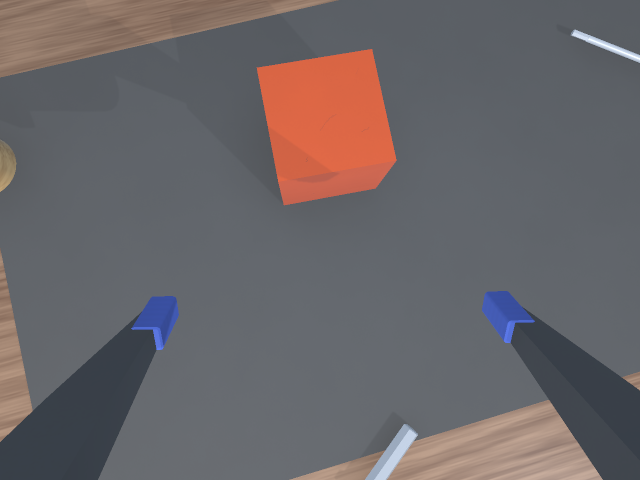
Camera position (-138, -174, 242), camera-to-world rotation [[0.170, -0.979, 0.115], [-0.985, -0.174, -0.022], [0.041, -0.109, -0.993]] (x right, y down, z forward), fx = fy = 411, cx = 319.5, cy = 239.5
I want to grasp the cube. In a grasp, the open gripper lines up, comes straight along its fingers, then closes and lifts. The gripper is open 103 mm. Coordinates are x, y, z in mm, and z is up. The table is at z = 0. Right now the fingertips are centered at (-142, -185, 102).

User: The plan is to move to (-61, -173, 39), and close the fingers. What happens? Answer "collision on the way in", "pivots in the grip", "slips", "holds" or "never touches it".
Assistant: holds

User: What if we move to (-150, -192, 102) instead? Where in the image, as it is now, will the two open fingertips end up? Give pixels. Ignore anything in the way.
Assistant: (196, 333) and (502, 328)
